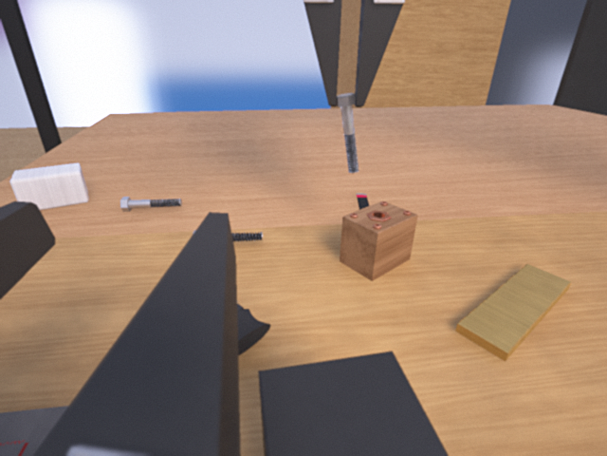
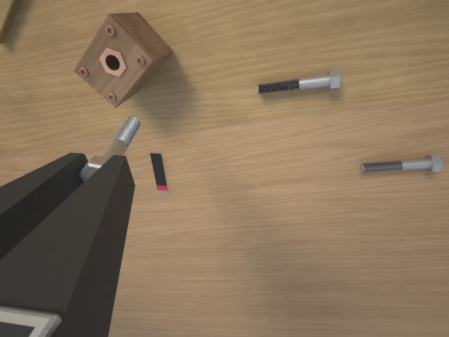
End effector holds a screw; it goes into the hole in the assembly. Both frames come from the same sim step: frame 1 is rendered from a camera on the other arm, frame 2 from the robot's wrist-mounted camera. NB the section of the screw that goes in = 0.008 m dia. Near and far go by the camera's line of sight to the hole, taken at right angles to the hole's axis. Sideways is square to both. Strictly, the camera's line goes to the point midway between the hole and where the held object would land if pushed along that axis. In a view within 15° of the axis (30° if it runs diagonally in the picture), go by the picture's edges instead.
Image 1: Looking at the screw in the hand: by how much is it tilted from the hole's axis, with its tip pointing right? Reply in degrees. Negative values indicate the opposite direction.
11
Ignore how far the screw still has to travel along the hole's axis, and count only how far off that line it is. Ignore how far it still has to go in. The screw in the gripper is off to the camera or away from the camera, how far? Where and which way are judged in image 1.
Away from the camera, 24 mm.
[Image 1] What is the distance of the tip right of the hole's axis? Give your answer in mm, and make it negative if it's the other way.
-21
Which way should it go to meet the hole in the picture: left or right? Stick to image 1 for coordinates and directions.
Right
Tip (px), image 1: (353, 171)
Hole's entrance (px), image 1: (378, 215)
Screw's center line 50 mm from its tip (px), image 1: (345, 100)
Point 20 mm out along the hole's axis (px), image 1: (382, 187)
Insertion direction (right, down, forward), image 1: [-0.01, 0.88, 0.47]
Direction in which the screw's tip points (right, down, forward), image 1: [0.17, 0.88, 0.45]
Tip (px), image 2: (133, 121)
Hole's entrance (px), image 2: (112, 62)
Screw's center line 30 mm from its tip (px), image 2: (117, 148)
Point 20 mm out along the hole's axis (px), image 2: (92, 70)
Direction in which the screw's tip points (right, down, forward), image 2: [-0.05, -0.57, 0.82]
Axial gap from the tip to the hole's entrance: 22 mm
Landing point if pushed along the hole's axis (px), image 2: (148, 108)
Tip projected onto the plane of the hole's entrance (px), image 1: (351, 198)
